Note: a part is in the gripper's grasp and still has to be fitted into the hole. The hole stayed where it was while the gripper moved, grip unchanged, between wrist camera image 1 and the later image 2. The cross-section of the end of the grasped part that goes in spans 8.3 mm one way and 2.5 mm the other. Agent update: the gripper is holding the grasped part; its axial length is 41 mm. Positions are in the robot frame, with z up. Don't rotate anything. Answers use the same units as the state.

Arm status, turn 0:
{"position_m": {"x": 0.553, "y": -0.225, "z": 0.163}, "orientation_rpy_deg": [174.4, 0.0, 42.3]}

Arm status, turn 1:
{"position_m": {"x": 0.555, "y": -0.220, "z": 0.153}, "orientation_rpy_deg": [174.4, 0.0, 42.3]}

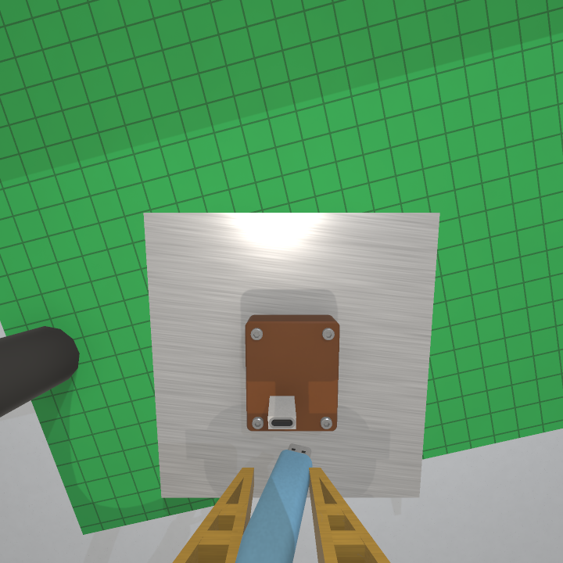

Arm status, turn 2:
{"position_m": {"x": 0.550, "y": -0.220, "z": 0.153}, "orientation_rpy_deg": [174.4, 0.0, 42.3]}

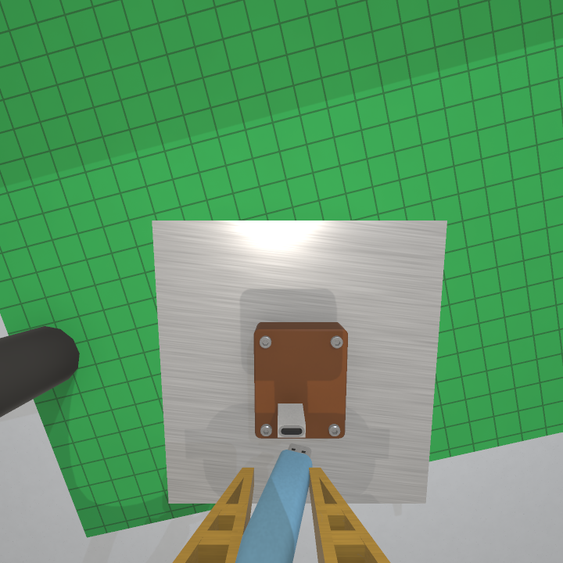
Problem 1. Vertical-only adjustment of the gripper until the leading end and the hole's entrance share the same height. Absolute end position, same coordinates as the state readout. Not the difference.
{"x": 0.550, "y": -0.220, "z": 0.145}

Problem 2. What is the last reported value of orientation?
[174.4, 0.0, 42.3]

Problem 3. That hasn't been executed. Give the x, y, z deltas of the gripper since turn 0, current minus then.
{"x": -0.003, "y": 0.005, "z": -0.010}

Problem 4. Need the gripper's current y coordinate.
-0.220 m

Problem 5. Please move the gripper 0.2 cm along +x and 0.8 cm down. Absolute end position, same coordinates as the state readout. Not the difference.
{"x": 0.552, "y": -0.220, "z": 0.145}
